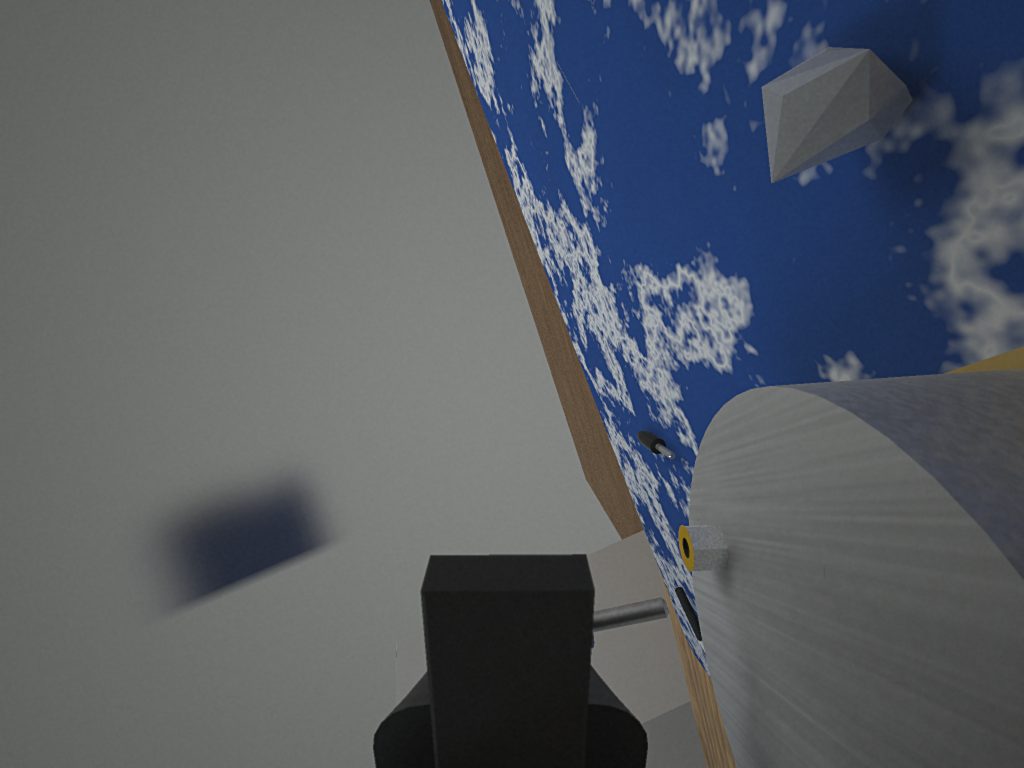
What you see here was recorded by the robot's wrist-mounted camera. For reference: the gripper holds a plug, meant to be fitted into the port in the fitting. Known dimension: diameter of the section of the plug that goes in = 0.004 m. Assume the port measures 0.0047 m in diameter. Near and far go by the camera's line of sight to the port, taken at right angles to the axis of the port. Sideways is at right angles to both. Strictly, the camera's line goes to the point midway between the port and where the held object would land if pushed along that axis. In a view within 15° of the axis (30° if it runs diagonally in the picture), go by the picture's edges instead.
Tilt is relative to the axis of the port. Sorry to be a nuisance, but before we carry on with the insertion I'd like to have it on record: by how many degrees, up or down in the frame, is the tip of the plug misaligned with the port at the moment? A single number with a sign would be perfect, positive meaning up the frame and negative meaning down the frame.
+9°
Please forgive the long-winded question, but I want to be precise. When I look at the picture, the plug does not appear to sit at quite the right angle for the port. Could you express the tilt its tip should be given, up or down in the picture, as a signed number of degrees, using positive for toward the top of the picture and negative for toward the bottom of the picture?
-9°
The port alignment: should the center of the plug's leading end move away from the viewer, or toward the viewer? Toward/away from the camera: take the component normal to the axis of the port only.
Away
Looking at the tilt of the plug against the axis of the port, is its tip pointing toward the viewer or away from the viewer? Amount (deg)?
Toward, 16 degrees
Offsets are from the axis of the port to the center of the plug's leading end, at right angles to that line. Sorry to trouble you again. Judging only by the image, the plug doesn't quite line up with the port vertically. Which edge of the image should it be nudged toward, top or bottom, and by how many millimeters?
Top, 11.9 mm
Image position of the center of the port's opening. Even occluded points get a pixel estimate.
(686, 547)
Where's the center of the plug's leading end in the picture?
(667, 606)
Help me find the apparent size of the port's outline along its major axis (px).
21 px
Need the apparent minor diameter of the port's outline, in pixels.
6 px
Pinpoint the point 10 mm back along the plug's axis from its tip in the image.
(621, 615)
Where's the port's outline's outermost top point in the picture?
(684, 537)
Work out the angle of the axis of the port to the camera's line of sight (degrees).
73 degrees
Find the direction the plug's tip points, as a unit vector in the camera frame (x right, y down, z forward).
[0.92, -0.32, -0.22]
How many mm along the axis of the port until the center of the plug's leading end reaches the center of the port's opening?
8.2 mm
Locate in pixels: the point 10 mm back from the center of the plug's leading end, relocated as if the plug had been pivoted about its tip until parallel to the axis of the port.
(620, 608)
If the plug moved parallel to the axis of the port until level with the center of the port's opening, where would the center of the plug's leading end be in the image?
(705, 604)
